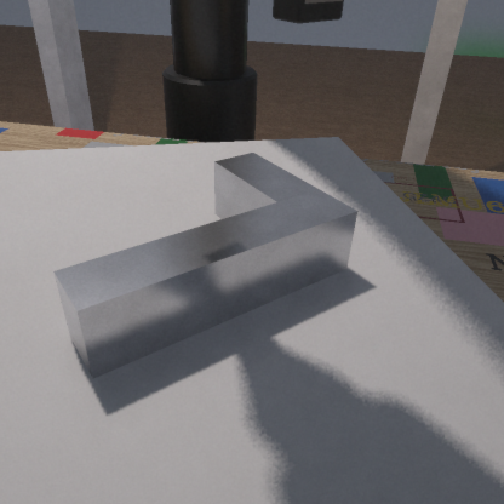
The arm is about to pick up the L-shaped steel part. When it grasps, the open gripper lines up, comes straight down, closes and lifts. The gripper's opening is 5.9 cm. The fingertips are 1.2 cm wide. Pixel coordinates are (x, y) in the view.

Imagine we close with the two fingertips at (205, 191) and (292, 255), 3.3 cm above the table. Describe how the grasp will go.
The fingers miss it, and close on air.
